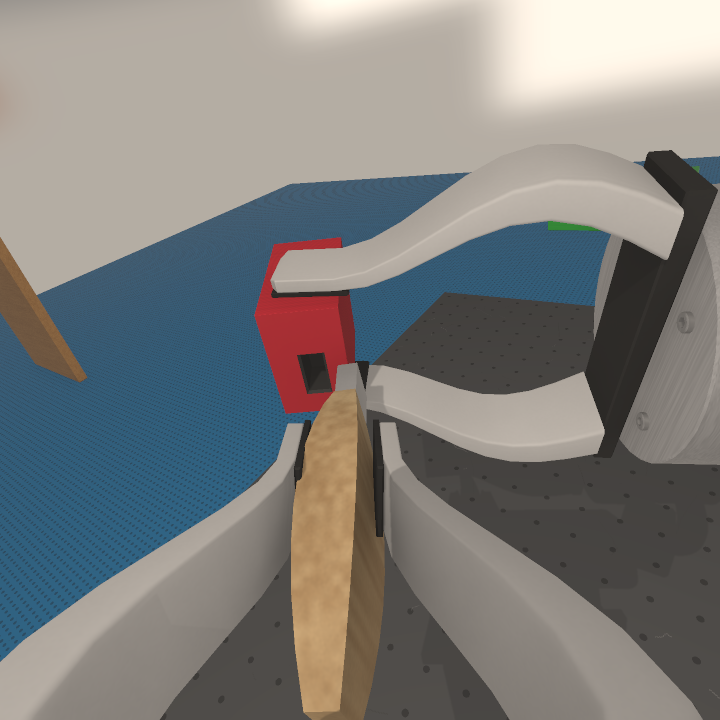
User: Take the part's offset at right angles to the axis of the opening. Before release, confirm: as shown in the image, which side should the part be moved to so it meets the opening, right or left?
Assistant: Left
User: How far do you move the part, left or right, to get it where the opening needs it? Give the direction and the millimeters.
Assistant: 10.9 mm left
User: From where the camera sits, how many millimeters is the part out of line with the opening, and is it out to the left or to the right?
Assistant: 10.9 mm, to the right
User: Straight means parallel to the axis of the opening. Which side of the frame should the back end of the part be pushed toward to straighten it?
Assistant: Right
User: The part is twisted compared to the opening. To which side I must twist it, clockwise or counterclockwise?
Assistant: Clockwise
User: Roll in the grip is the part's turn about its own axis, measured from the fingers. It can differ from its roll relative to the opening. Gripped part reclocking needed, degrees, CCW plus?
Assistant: -12°
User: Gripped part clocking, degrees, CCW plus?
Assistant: +12°
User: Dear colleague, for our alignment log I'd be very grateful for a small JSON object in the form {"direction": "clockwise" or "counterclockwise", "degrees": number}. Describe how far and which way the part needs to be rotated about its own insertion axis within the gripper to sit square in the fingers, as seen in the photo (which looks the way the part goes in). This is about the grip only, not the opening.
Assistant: {"direction": "clockwise", "degrees": 12}
